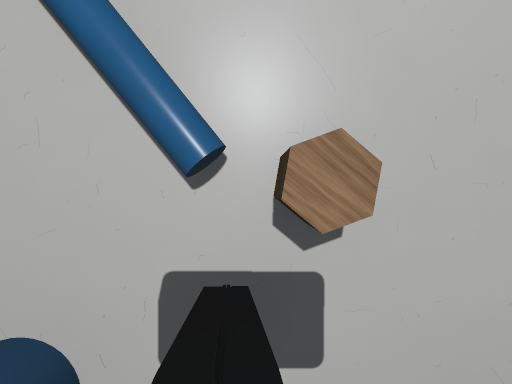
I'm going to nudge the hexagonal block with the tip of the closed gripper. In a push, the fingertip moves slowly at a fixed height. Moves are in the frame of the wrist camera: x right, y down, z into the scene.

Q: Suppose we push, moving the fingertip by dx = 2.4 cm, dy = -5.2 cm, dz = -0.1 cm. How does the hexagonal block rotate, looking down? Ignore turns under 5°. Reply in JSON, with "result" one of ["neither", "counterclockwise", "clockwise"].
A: {"result": "clockwise"}
